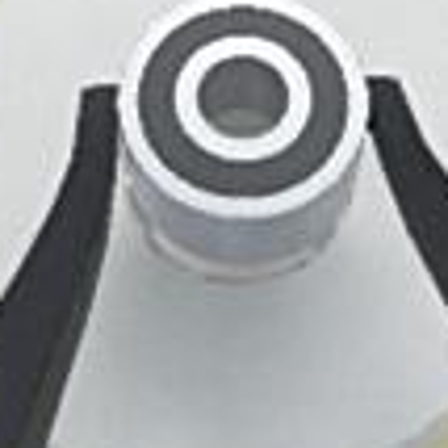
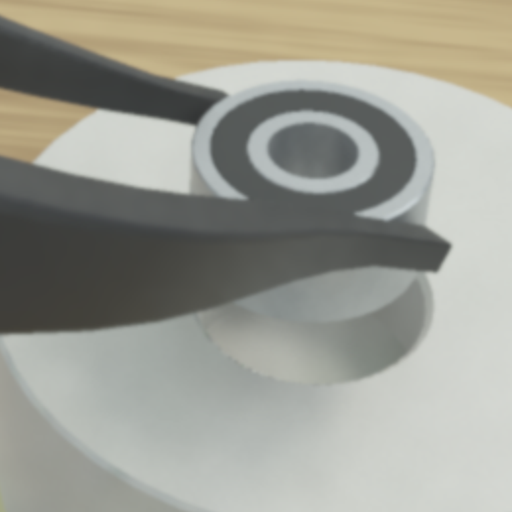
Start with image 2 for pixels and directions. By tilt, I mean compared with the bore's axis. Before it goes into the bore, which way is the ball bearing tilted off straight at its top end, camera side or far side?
Far side
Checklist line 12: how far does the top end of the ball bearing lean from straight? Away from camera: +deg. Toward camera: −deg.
2.1°
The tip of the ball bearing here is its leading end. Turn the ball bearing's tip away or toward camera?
away
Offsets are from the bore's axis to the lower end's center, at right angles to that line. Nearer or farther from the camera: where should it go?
farther
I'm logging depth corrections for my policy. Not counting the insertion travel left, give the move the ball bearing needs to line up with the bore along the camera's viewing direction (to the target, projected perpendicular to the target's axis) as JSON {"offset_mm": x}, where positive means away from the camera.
{"offset_mm": 2.3}
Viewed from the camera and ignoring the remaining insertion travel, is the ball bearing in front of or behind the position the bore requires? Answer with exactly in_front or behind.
in_front
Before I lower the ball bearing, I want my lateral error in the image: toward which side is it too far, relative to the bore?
The left.
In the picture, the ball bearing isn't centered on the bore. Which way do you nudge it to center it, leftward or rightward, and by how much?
Rightward, 1.8 mm
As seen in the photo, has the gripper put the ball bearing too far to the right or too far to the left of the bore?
It has put it too far to the left.
